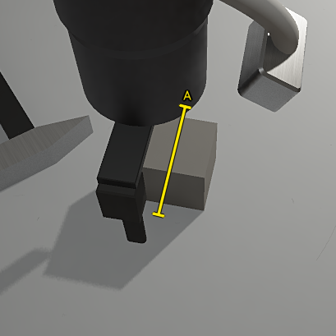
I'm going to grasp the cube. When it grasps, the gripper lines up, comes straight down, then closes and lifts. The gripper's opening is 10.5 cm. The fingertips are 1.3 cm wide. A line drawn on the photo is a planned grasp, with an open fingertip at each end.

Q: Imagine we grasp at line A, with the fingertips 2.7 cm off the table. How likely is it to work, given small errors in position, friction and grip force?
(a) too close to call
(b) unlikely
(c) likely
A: c
